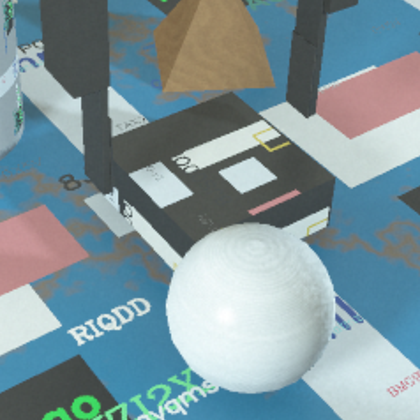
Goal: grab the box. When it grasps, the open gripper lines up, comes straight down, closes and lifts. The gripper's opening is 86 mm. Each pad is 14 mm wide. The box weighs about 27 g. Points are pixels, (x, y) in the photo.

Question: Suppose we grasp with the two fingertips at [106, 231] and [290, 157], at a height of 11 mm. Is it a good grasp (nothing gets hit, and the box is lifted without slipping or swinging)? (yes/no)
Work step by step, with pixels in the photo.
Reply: Way in: clear.
The fingers overlap it by 13 mm from their tips.
Width at the pads: 64 mm
Once gripped, the pads press on it head-on.
Weight: about 27 g
Center of mass: [213, 184], 1 mm horizontally from the middle of where it's gripped
The pads can hold that.
Answer: yes
